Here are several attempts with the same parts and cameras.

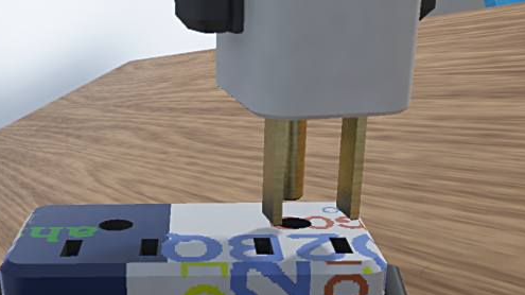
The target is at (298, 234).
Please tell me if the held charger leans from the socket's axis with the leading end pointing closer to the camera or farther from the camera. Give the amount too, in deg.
0 degrees
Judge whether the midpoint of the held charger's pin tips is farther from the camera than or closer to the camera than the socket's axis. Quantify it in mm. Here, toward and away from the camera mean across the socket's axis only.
0 mm
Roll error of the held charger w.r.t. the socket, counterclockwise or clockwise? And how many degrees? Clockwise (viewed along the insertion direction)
Counterclockwise, 11 degrees

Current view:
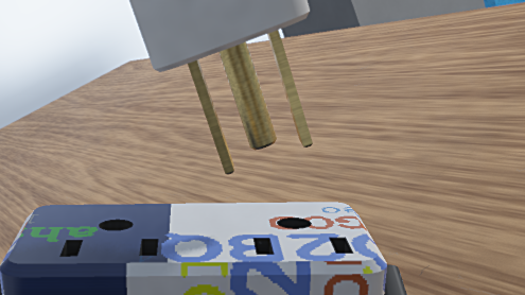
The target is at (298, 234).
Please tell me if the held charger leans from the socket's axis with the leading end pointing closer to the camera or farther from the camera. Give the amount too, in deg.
Closer, 3 degrees
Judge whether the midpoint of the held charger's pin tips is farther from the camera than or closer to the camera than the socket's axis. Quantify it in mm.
Farther, 1 mm
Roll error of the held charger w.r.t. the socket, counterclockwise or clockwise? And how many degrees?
Clockwise, 1 degree

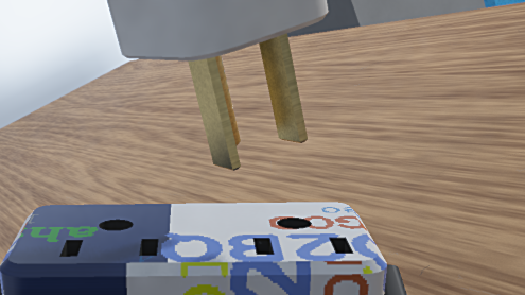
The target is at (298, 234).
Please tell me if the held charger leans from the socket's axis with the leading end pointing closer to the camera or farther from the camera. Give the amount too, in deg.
Farther, 2 degrees
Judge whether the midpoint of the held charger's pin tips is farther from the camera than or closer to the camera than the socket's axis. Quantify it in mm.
Farther, 2 mm
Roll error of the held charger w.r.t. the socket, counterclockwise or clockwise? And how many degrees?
Counterclockwise, 27 degrees

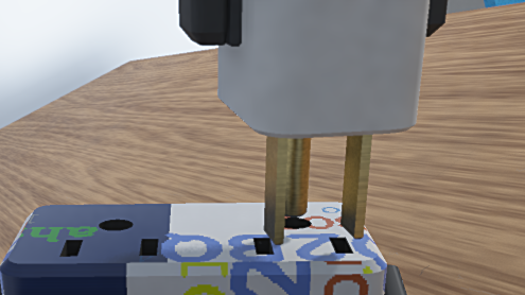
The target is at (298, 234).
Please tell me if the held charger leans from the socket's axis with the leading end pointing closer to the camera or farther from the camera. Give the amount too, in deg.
0 degrees
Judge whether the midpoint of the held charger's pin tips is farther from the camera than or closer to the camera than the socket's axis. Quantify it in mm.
Closer, 5 mm
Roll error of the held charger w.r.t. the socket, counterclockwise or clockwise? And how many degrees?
Counterclockwise, 10 degrees

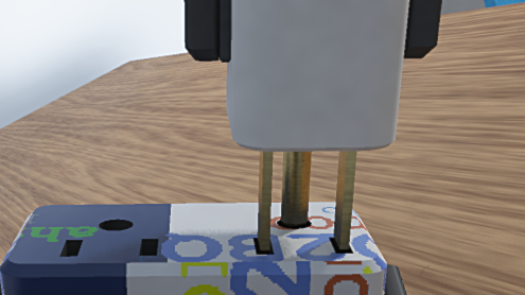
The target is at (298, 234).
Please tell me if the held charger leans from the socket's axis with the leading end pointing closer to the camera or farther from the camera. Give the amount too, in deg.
0 degrees
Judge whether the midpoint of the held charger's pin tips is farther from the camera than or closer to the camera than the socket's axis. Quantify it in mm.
0 mm
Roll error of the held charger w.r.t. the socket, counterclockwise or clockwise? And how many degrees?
0 degrees

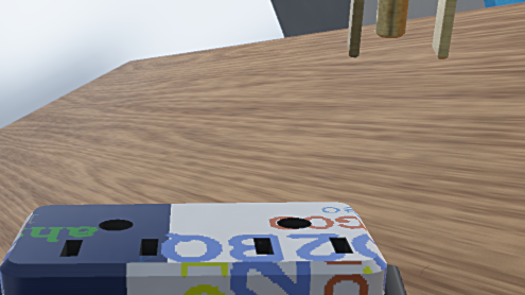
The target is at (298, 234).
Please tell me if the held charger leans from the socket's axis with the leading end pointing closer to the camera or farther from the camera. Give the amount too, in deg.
Farther, 7 degrees
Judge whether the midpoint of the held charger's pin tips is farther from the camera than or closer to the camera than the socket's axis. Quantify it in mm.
Farther, 4 mm
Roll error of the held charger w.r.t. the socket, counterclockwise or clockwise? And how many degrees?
Clockwise, 7 degrees

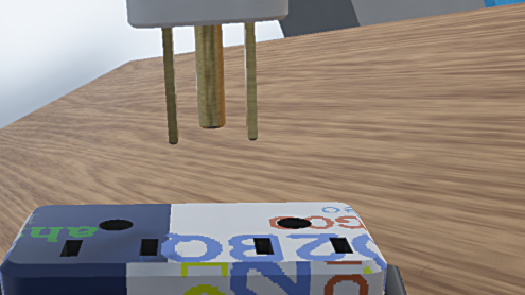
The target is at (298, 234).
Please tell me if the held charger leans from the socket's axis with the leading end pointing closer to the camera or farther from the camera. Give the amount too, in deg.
Closer, 2 degrees
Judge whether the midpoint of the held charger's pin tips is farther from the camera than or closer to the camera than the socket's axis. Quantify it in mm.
Farther, 6 mm
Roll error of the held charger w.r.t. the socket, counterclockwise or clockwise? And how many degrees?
Clockwise, 1 degree

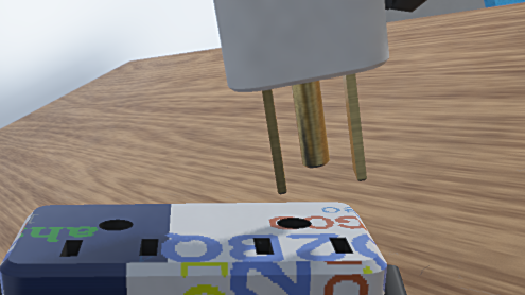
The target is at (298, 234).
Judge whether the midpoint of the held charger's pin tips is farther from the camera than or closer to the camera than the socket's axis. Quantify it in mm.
Farther, 5 mm
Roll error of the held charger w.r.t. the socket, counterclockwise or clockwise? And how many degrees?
Clockwise, 4 degrees
